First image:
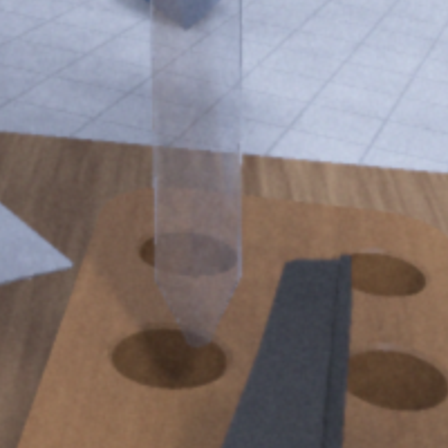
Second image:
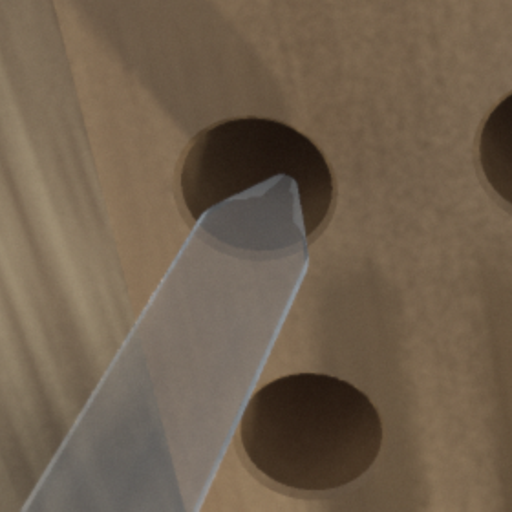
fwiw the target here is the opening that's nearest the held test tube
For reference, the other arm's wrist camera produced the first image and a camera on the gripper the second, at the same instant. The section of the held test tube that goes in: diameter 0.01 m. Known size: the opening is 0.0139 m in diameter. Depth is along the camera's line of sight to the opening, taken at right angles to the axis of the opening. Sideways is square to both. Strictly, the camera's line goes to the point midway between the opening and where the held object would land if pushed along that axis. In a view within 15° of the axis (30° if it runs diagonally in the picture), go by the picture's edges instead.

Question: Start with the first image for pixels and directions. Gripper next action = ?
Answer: Tilt the held test tube's rear end 6° right, pivoting on its leading end. Shift the held test tube 3.2 mm left. Then push it straight in.
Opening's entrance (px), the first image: x=170, y=354
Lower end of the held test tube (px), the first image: x=198, y=341
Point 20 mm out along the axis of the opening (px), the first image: x=188, y=205
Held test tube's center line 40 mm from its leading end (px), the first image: x=196, y=29
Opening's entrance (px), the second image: x=255, y=189
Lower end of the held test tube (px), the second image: x=283, y=186
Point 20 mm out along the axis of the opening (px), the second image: x=194, y=337
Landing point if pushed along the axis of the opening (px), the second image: x=287, y=176
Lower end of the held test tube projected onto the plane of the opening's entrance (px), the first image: x=197, y=352

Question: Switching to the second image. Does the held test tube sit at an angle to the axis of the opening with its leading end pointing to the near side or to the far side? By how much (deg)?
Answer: Near side, 4°
